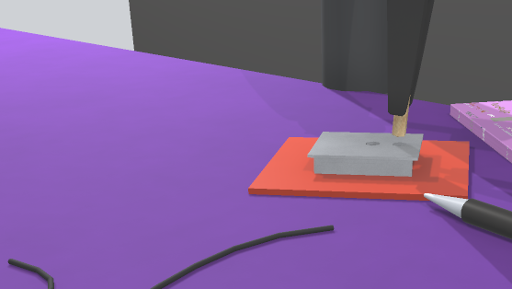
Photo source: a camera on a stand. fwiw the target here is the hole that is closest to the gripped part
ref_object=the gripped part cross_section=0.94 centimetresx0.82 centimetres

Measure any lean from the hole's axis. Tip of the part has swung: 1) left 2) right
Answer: 1
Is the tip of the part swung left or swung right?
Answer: It's swung left.
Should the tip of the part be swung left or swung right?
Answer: It should be swung right.
